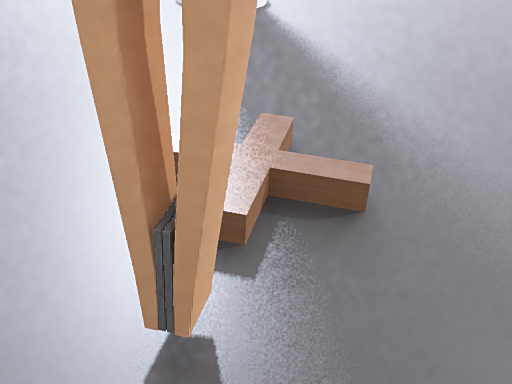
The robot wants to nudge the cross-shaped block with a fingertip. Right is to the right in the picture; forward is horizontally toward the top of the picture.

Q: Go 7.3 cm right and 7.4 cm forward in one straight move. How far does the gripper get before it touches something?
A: About 8.8 cm
